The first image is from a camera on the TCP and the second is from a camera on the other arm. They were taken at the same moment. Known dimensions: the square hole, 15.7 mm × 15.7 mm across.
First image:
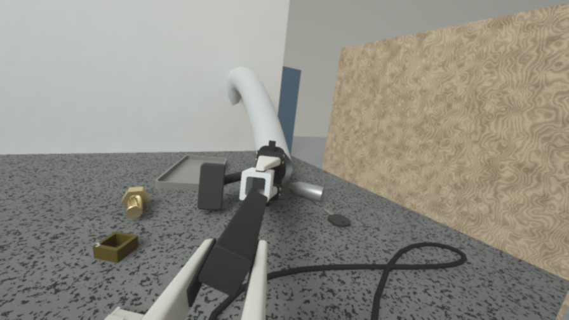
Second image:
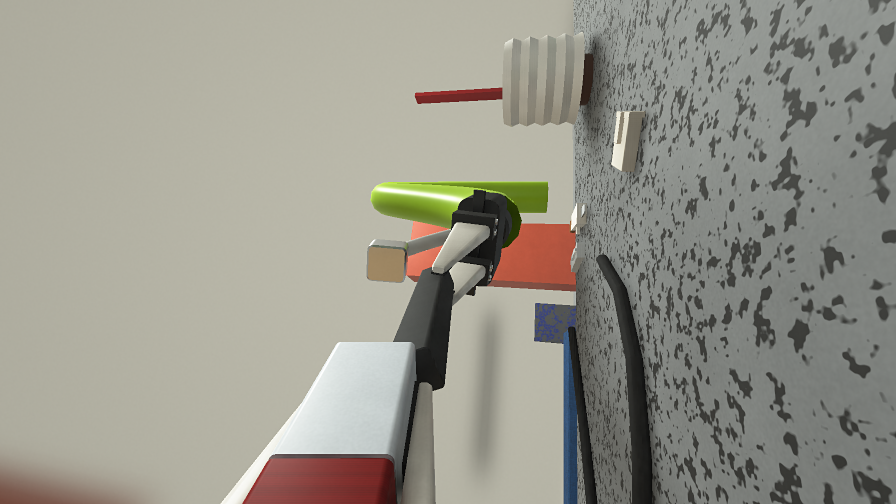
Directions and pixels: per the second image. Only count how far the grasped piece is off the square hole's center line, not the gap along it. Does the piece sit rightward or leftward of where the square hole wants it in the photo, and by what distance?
Rightward, 11 mm
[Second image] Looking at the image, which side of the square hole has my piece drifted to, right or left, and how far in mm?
Right, 11 mm
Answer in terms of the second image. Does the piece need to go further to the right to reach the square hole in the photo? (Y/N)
N
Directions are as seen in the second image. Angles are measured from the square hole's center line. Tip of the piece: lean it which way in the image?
Right
